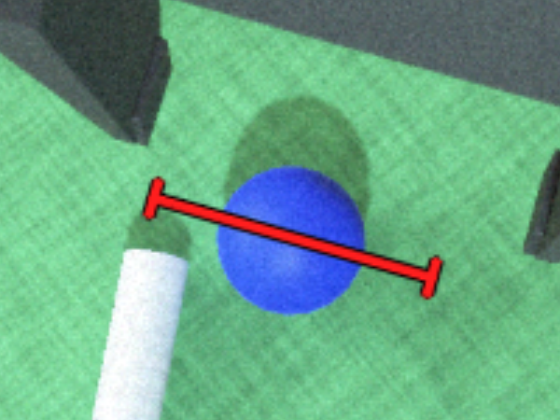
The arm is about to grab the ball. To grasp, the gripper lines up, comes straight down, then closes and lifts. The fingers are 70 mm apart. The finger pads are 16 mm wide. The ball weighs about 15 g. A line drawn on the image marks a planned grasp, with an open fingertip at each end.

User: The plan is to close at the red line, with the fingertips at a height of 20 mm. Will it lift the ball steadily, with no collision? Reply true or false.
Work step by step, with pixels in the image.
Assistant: Open fingertips: [153, 198] and [431, 277]
Way in: clear.
The fingers overlap it by 16 mm from their tips.
Width at the pads: 34 mm
Once gripped, the pads press on it about 10° from head-on.
Weight: about 15 g
Center of mass: [291, 240], 1 mm horizontally from the middle of where it's gripped
The pads can hold that.
Answer: true
